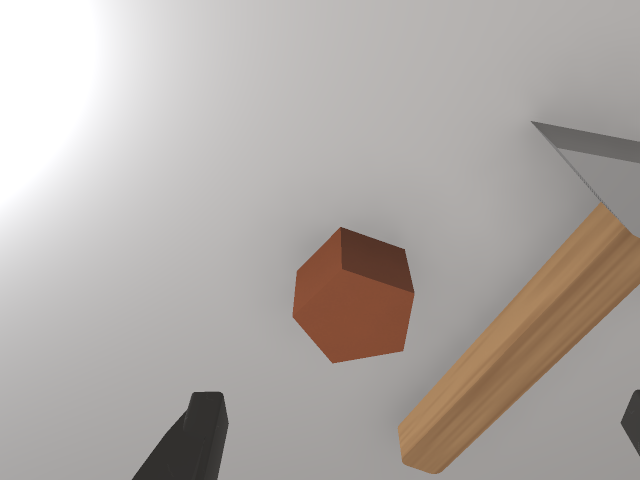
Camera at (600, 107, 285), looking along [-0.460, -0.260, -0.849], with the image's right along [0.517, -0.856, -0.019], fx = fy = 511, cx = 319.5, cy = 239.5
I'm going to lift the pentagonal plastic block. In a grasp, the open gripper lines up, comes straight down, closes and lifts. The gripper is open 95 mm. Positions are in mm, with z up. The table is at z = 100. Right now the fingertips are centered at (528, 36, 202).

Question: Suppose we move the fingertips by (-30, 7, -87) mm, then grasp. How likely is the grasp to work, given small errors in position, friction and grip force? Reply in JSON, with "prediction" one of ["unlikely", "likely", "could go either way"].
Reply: {"prediction": "likely"}

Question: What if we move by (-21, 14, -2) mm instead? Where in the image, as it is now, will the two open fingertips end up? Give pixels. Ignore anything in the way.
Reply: (144, 430) and (518, 429)

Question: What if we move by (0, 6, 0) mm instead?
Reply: (204, 398) and (607, 397)

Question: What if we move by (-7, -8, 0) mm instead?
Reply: (242, 435) and (625, 434)

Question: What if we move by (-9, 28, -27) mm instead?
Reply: (138, 311) and (481, 308)

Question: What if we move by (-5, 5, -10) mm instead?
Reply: (205, 381) and (577, 379)

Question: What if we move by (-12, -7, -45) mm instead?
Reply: (254, 326) and (544, 324)
